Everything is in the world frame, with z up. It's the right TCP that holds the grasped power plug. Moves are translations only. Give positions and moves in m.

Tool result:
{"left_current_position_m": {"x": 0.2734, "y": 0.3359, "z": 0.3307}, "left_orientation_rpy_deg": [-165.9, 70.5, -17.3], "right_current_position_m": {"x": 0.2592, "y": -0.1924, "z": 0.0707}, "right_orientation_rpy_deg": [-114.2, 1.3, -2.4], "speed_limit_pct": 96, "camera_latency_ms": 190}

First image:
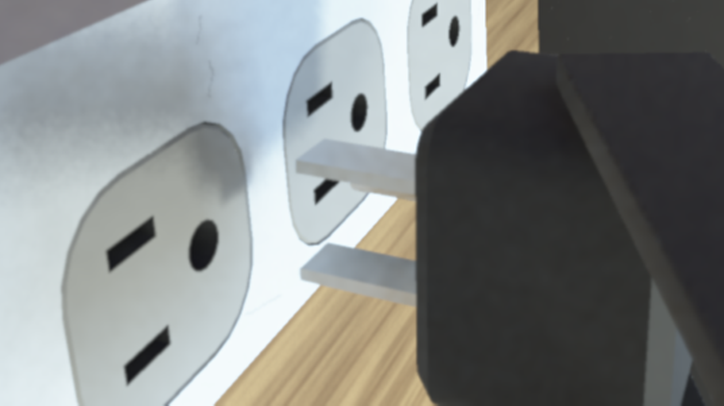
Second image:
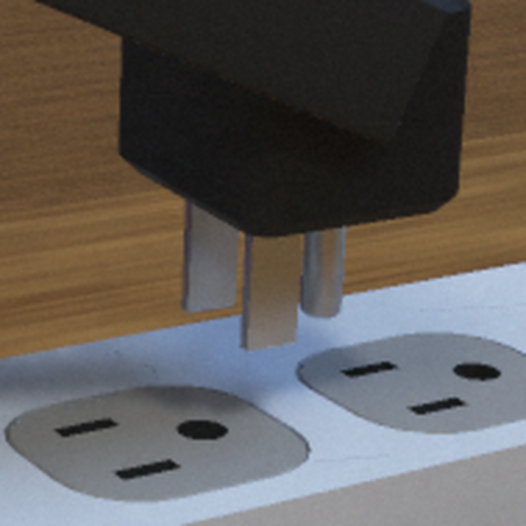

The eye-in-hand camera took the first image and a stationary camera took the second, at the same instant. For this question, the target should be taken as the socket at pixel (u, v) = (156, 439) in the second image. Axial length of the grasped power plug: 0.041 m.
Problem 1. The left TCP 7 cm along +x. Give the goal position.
{"x": 0.3434, "y": 0.3359, "z": 0.3307}
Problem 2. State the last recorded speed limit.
96%
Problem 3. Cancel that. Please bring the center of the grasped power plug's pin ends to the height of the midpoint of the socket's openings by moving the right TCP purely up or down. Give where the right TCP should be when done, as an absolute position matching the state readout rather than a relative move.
{"x": 0.2592, "y": -0.1924, "z": 0.0607}
